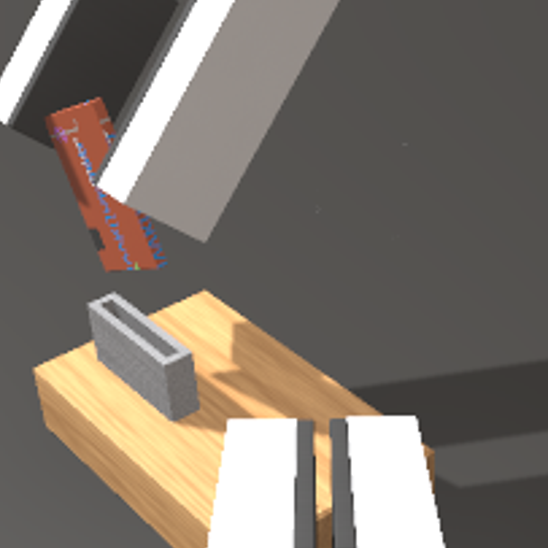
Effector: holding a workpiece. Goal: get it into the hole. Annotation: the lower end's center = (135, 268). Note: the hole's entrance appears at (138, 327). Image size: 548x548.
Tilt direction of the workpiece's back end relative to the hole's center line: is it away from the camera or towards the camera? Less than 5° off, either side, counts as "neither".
Away

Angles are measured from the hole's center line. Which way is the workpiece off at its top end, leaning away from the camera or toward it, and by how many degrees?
Away from the camera, 23°

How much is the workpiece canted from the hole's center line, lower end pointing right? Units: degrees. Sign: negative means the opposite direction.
13

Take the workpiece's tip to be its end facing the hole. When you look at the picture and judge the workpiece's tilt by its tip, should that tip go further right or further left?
The tip should go further left.

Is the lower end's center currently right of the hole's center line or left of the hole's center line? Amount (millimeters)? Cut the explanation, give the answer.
Right, 1.3 mm

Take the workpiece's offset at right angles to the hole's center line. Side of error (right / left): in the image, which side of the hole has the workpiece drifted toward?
Right

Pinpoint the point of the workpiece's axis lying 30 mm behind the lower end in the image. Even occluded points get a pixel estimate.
(75, 118)

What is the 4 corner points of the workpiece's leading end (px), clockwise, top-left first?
(106, 271), (115, 267), (167, 264), (158, 269)

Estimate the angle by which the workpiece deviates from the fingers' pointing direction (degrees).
50°

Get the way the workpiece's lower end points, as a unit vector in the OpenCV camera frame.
[0.34, 0.91, 0.25]

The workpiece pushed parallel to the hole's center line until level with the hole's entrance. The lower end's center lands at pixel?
(144, 324)
